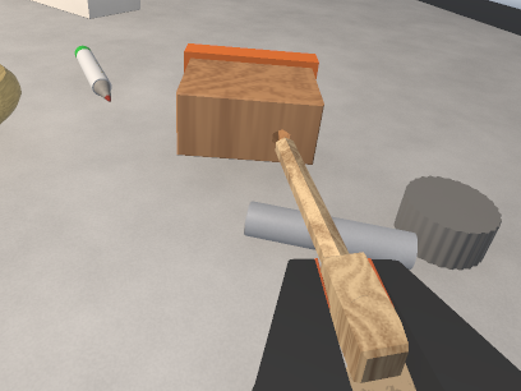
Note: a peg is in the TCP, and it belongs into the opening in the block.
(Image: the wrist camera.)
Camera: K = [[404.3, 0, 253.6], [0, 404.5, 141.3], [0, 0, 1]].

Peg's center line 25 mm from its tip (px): (303, 188)
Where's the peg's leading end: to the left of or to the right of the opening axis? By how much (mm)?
1 mm right
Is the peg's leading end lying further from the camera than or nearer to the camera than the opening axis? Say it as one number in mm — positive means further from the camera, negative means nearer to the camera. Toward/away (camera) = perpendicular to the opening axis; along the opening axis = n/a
-3
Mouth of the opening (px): (281, 138)
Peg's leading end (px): (284, 145)
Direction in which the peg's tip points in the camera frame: [-0.18, -0.52, 0.83]
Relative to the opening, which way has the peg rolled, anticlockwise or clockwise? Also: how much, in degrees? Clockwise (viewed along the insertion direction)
4.8° anticlockwise
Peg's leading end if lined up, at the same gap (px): (282, 153)
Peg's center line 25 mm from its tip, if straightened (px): (289, 187)
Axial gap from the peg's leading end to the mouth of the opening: 11 mm
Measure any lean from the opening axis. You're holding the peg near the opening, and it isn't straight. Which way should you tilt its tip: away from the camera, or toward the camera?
away
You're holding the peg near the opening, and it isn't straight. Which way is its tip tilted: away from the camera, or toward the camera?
toward
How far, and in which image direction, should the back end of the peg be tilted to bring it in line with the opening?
10.1° to the left
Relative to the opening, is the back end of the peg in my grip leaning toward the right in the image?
Yes
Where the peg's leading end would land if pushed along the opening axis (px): (282, 131)
